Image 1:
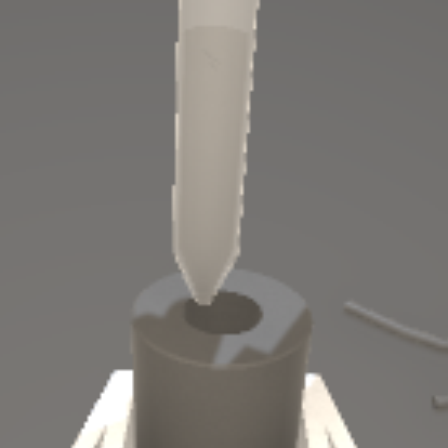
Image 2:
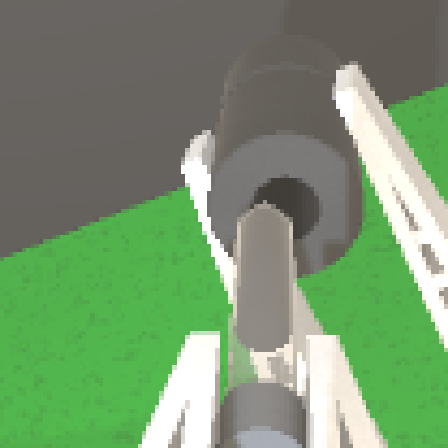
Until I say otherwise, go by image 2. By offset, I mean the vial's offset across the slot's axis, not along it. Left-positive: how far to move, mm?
-3.2 mm
